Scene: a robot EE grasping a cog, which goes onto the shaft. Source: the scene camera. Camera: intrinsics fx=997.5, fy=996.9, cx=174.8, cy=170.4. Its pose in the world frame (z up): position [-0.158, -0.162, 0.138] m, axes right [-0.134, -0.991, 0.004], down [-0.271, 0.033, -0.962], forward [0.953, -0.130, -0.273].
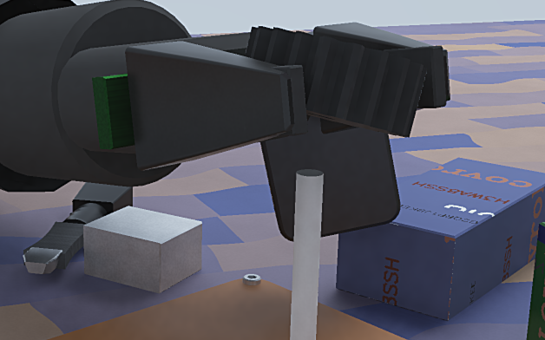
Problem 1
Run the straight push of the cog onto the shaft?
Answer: No. Tilt the cog's top 12° left and 14° toward the camera, pivoting on its lower end. Shift the cog 2 mm left and 2 mm away from the camera. Then push it straight on.
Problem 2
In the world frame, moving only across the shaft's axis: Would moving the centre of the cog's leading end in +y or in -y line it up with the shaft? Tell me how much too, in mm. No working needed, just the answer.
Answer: +y, 1 mm
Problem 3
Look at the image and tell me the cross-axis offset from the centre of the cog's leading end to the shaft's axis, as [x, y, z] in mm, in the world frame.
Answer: [2.6, 1.5, 0.0]
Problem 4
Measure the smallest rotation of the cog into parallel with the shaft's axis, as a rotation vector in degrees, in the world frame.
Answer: [-15, -10, 0]
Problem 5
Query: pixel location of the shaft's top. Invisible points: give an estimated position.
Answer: (309, 172)
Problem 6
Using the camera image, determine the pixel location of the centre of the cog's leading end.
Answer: (320, 116)
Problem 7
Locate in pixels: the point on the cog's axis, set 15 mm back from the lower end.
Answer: (335, 58)
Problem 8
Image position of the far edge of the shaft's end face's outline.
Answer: (310, 169)
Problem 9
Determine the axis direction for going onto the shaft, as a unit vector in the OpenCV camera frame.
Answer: [0.00, 0.96, 0.27]
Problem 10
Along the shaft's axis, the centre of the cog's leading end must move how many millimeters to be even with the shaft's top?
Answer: 16 mm
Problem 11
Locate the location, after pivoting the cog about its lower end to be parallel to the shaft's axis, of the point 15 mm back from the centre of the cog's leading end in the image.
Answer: (323, 57)
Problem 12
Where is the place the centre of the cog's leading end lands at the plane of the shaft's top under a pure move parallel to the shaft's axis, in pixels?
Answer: (318, 175)
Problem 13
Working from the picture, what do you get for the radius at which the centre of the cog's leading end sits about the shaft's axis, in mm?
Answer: 3 mm
